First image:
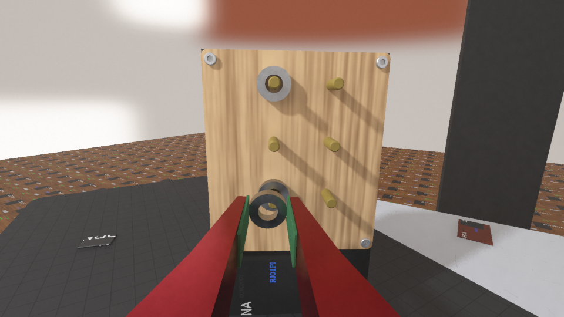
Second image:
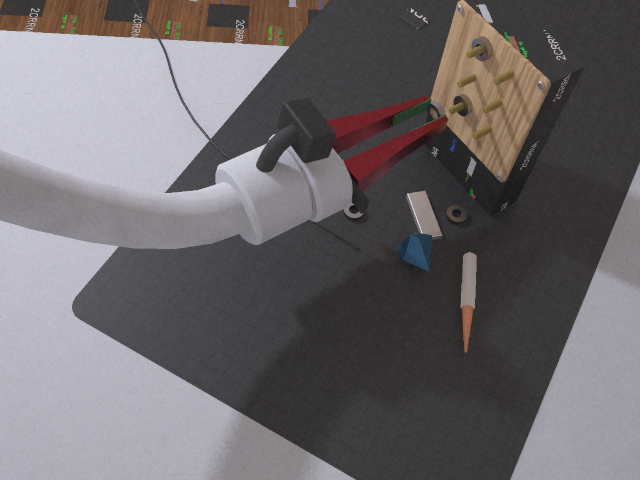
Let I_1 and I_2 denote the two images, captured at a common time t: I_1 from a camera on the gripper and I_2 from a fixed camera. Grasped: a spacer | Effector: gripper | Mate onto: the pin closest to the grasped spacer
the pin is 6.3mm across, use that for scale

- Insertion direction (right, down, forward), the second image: [0.83, -0.44, 0.35]
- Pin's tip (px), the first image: (273, 204)
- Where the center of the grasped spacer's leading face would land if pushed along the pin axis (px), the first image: (268, 198)
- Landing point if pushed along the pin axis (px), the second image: (448, 106)
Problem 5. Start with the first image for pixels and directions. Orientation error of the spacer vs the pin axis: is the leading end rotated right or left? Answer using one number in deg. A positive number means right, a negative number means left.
-0.5
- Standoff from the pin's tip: 11.6 mm
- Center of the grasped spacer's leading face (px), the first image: (267, 206)
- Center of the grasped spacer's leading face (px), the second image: (438, 111)
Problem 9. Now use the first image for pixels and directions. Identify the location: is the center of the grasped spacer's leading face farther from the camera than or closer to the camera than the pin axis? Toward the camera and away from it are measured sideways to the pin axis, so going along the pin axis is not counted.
Closer
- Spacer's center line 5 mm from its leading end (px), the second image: (434, 113)
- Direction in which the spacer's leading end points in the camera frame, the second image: [0.83, -0.48, 0.29]
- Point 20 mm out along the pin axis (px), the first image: (274, 219)
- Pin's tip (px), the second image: (450, 111)
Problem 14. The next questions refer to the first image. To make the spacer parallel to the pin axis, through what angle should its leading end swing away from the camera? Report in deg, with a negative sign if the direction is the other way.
3.9
